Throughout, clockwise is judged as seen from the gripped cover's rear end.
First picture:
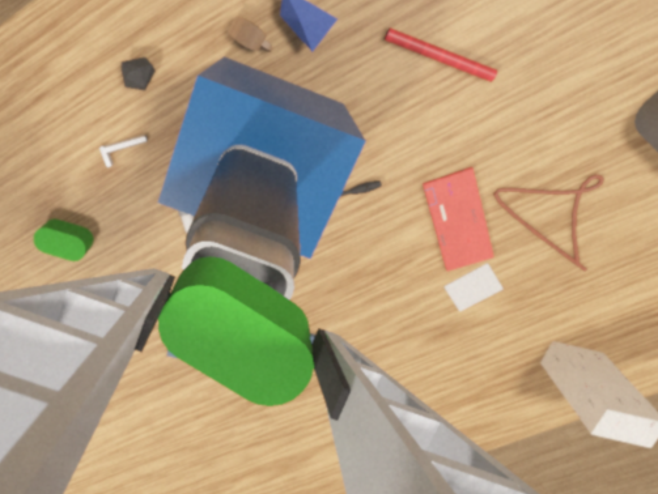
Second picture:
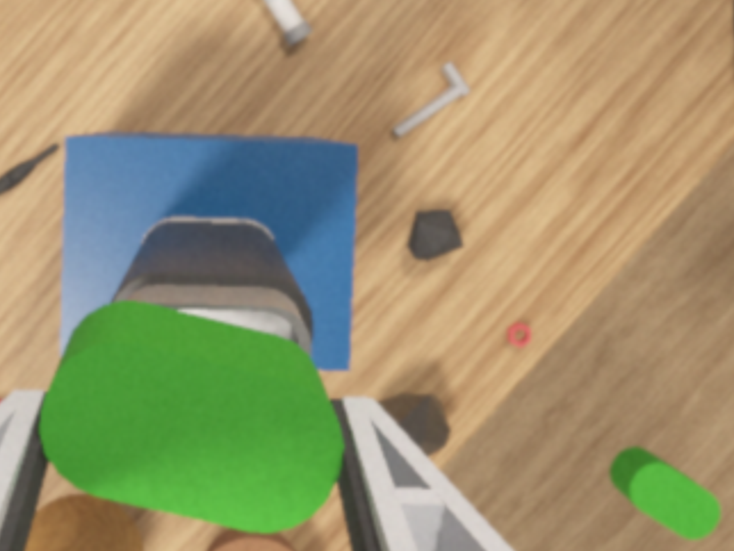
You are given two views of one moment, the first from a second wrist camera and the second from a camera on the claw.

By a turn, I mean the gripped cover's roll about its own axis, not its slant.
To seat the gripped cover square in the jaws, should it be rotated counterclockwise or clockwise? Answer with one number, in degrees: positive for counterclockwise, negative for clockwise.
13.1
